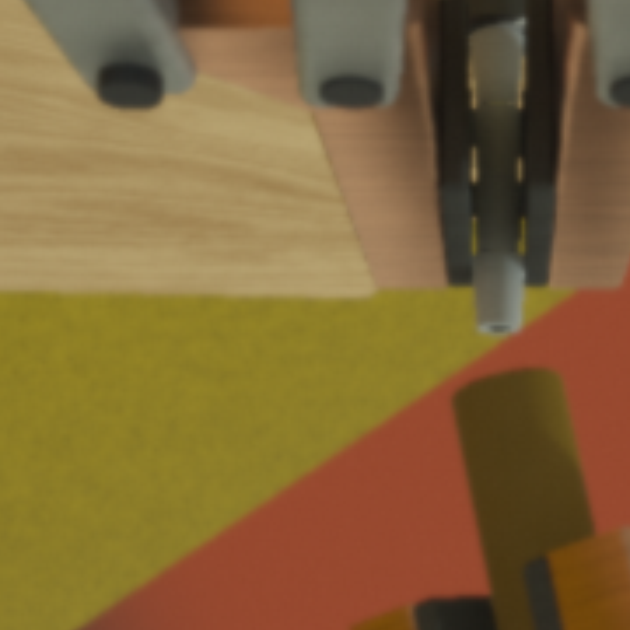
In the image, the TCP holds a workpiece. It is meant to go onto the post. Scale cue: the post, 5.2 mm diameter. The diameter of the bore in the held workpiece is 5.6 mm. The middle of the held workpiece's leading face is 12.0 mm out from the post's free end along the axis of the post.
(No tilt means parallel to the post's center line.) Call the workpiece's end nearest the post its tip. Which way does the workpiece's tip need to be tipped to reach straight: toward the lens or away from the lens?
Toward the lens, by 3°.

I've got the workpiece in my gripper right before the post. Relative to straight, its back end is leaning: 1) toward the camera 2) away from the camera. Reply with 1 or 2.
1

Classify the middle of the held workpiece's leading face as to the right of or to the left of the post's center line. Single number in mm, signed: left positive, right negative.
-1

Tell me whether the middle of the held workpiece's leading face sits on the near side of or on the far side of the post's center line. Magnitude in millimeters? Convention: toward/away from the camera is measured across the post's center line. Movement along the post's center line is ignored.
near side, 29 mm

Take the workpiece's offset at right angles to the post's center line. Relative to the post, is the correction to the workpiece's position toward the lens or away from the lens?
Away from the lens
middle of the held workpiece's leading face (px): (505, 385)
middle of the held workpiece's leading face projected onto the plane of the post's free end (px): (504, 236)
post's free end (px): (498, 328)
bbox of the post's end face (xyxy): [477, 323, 520, 333]
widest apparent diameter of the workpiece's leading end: 114 px
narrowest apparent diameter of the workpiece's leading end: 30 px
